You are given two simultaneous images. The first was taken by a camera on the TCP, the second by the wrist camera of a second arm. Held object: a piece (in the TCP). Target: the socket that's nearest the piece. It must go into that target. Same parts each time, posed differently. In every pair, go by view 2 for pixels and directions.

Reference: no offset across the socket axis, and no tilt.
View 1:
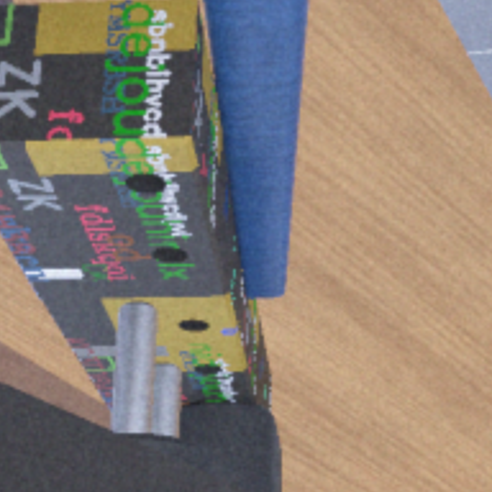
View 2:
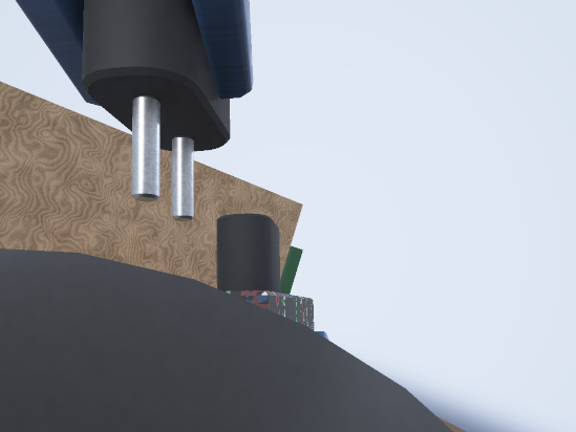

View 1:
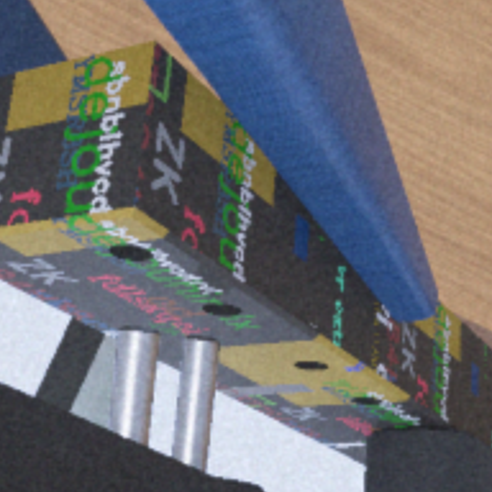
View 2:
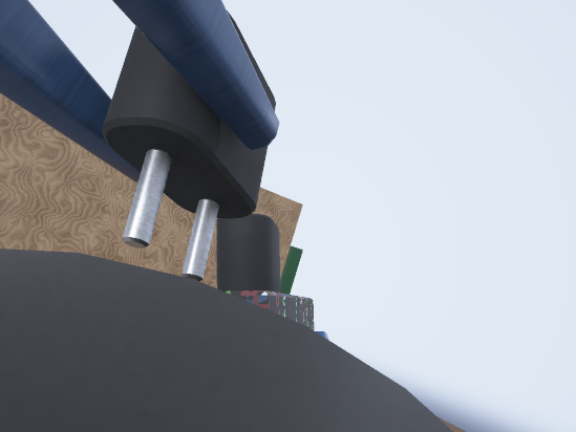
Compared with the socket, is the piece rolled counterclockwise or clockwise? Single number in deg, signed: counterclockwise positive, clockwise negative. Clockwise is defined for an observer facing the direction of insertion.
-13

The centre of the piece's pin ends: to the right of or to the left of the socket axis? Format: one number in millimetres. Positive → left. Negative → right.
0.0

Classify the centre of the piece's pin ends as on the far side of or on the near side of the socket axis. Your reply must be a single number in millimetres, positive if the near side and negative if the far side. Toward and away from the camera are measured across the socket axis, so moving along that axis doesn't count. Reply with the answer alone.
0.0

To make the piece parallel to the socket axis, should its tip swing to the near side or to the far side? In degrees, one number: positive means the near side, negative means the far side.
-10

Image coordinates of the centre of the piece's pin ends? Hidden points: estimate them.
(166, 263)

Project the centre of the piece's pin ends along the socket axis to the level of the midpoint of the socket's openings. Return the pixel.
(165, 295)

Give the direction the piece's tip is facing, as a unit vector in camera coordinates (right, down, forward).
[-0.15, 0.94, -0.32]

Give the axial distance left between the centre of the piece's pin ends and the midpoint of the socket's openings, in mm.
5.8 mm
